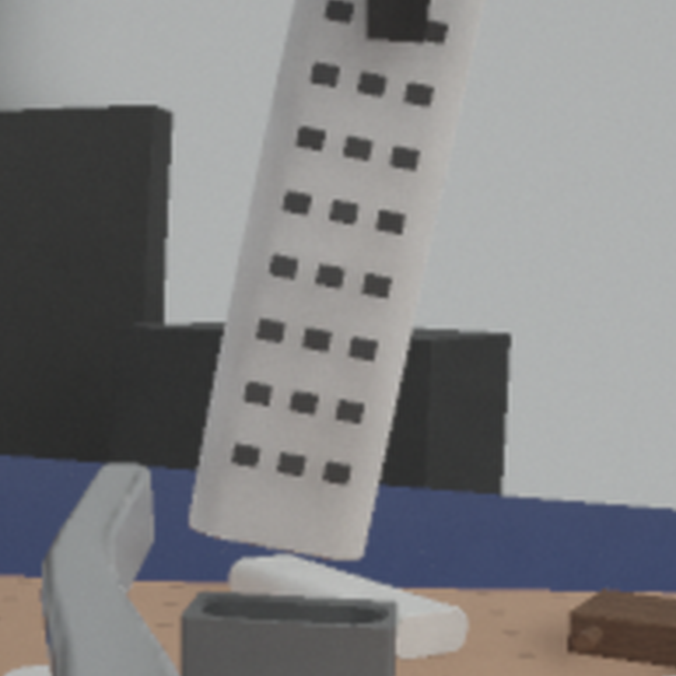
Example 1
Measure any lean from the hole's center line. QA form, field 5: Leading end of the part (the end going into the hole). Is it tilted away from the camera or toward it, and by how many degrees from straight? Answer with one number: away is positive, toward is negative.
5°

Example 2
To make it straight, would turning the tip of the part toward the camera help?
Yes

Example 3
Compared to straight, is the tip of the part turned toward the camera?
No

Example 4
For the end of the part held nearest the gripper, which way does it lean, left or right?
right

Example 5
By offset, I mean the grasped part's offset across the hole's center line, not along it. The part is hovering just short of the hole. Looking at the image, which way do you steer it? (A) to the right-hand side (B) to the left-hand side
A

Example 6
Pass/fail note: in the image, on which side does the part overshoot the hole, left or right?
Left

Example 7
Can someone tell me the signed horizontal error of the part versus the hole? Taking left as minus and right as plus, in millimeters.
-4 mm
